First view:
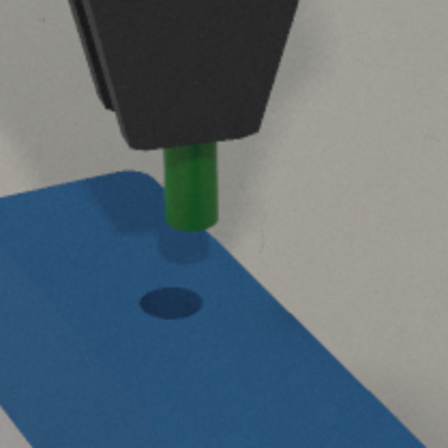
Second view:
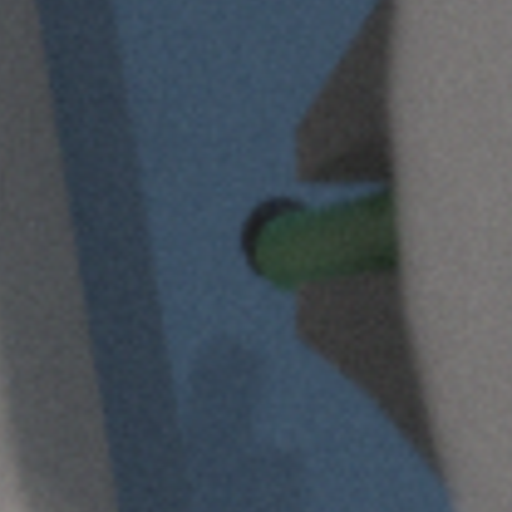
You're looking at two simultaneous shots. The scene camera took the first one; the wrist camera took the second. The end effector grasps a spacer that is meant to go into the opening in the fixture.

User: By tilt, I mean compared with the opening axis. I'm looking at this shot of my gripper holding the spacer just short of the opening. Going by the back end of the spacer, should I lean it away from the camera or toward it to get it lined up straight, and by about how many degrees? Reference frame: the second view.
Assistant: Toward the camera, 2°
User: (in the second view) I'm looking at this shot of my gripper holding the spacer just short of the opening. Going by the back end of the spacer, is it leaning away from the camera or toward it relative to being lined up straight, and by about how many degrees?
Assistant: Away from the camera, 2°
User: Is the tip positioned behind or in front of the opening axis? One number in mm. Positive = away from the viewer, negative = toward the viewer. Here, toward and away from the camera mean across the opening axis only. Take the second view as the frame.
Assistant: -3.9
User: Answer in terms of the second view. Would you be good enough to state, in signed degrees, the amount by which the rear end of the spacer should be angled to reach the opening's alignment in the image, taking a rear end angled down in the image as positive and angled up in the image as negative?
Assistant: +2°
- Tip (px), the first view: (192, 217)
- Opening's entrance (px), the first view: (171, 302)
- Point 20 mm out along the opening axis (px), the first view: (169, 176)
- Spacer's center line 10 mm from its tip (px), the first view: (190, 154)
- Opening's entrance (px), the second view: (282, 240)
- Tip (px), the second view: (293, 254)
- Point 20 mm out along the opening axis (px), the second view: (364, 230)
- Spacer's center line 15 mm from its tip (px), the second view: (363, 240)
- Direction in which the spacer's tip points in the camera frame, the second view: [-0.37, 0.03, 0.93]
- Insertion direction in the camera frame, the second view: [-0.35, -0.01, 0.94]
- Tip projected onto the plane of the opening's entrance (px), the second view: (249, 258)
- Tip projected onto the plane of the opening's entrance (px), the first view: (192, 292)
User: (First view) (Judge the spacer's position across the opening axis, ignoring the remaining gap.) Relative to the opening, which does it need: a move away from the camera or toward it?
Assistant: toward
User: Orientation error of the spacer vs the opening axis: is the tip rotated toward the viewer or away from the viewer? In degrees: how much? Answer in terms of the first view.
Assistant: 3° away
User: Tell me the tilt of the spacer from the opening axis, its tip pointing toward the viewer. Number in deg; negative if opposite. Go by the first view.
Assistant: -3
